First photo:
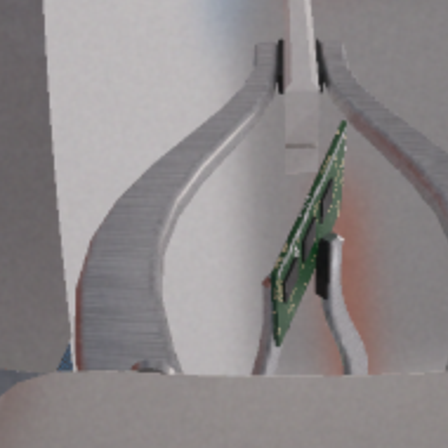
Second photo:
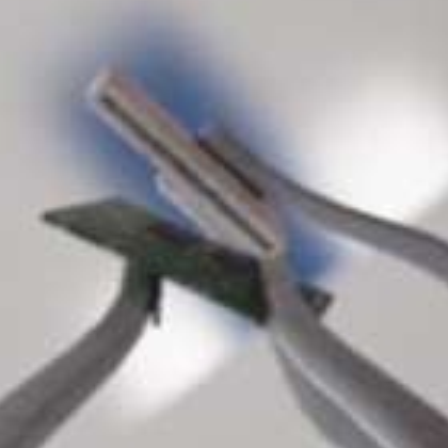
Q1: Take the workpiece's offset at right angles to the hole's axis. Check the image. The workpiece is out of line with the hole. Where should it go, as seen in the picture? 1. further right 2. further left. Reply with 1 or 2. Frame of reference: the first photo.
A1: 2

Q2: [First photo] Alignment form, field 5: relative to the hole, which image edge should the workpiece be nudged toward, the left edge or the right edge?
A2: Left edge

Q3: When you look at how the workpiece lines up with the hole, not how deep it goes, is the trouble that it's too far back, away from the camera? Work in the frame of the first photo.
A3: No

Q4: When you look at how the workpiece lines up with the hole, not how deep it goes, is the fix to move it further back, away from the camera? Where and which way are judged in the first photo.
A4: Yes

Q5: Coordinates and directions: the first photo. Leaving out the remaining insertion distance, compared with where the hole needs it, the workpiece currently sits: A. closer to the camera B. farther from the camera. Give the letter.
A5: A

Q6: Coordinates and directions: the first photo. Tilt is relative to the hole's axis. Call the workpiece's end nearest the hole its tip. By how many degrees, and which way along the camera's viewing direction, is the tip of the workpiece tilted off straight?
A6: 19° toward the camera

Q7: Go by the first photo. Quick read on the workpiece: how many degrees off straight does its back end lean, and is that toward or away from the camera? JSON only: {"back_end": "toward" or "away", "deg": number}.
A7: {"back_end": "away", "deg": 19}

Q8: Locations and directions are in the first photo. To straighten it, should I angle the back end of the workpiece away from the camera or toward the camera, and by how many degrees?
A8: Toward the camera, 19 degrees
